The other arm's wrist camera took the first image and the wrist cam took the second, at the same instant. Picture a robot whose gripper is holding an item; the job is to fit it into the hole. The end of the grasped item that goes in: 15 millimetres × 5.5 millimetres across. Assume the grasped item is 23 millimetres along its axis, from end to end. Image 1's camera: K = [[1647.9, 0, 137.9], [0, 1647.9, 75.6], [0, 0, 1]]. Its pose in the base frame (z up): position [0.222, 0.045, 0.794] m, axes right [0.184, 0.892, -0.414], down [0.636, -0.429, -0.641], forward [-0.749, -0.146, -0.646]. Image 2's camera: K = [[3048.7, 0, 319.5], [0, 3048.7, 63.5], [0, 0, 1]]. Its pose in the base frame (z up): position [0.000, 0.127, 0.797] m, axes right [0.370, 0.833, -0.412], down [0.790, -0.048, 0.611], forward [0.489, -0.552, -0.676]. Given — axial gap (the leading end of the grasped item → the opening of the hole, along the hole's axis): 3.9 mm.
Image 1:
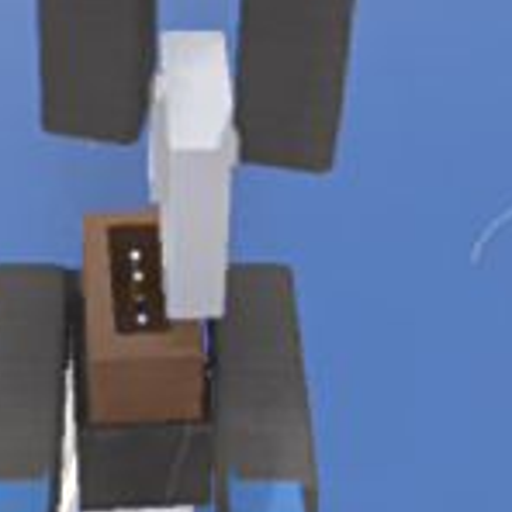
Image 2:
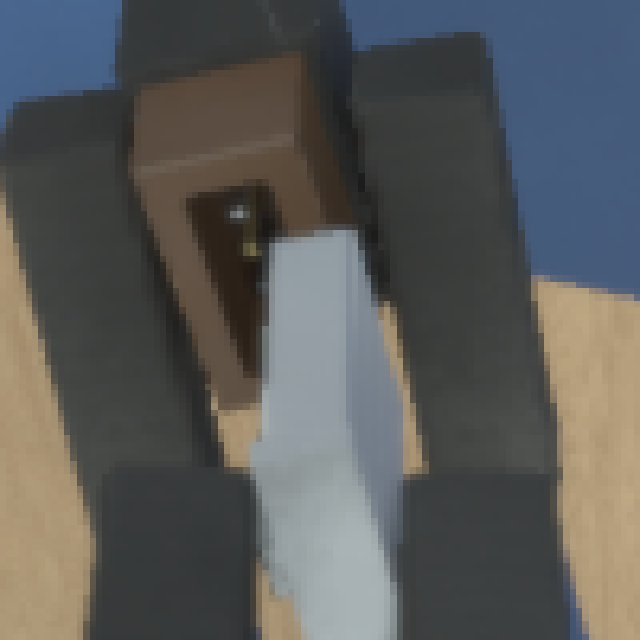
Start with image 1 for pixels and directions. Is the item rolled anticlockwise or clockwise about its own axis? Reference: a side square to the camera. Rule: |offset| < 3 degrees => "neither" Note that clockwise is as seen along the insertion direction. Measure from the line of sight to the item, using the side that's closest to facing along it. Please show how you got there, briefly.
Across its tip, its midline runs from (163, 263) to (217, 262)
Square to the camera, that would run from (163, 262) to (217, 264)
So it's rolled about 5° anticlockwise
Answer: Anticlockwise
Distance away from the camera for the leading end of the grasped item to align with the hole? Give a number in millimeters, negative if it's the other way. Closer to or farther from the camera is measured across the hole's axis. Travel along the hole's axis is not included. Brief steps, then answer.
Image 1: tip at (190, 263), hole at (138, 276)
Image 2: tip at (338, 325), hole at (257, 281)
Let g be the gap along the axis, d the offset away from image 1's camera, and s the offset to the right in image 1
s ≈ 5.2 mm
In image 1 it looks 1.4 mm out along the axis: 0.68 g + 0.73 d - 0.02 s = 1.4
In image 2 it looks 2.6 mm out along the axis: 0.59 g - 0.79 d - 0.17 s = 2.6
Solving: g = 3.9 mm, d = -1.5 mm
Answer: +1.5
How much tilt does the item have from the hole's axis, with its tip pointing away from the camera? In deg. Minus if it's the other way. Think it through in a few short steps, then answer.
If it were straight, the item would be seen about 43° from end-on
It's seen about 44° from end-on
Its rear end leans 44 - 43 = 1° further from the camera, so its tip points nearer to the camera
Answer: -1
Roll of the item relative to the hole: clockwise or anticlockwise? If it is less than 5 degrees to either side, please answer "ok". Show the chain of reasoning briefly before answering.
Across its tip, its midline runs from (163, 263) to (217, 262)
Matched to the hole, that would run from (163, 264) to (217, 262)
So it's rolled about 2° clockwise
Answer: ok
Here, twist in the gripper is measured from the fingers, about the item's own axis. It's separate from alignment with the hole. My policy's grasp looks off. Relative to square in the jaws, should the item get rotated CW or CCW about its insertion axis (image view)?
CW
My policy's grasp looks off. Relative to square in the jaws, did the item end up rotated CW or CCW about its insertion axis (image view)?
CCW
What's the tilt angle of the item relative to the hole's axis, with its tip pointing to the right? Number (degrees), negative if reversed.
0
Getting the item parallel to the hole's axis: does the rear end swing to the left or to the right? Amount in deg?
0 degrees
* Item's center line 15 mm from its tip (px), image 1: (194, 153)
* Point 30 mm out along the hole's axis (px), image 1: (142, 51)
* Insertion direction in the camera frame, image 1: [-0.01, 0.76, 0.65]
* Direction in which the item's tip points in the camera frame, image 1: [-0.01, 0.77, 0.64]
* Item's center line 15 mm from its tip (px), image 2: (335, 473)
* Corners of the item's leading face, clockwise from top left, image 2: (269, 240), (353, 225), (404, 407), (323, 421)
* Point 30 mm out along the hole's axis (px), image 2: (241, 589)
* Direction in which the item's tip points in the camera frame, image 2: [0.02, -0.53, 0.85]
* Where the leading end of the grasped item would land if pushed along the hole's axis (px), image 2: (338, 290)
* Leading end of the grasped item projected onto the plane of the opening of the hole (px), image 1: (189, 289)
